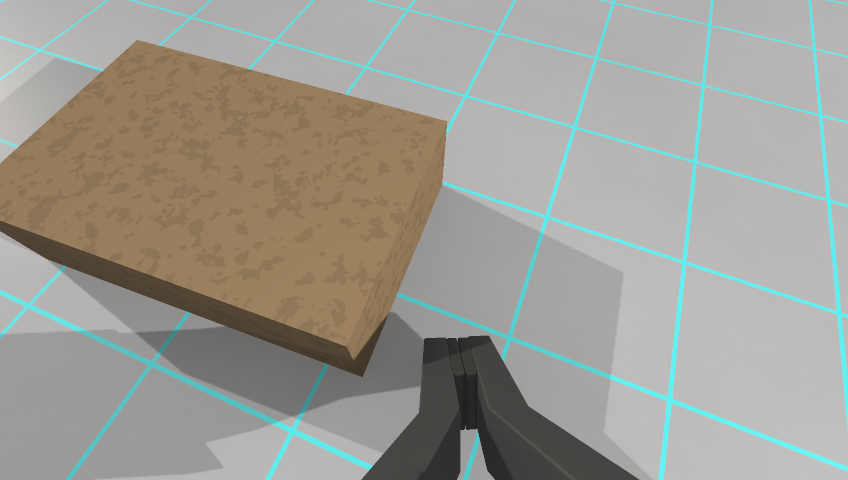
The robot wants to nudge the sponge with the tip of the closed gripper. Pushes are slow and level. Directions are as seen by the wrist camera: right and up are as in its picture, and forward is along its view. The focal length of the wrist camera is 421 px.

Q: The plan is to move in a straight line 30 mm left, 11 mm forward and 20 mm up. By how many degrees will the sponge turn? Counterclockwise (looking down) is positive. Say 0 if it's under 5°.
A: 0

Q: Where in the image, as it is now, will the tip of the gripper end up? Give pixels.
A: [338, 272]

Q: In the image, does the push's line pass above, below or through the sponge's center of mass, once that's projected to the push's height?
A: Through it

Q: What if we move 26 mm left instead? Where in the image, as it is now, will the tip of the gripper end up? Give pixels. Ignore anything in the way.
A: [345, 363]
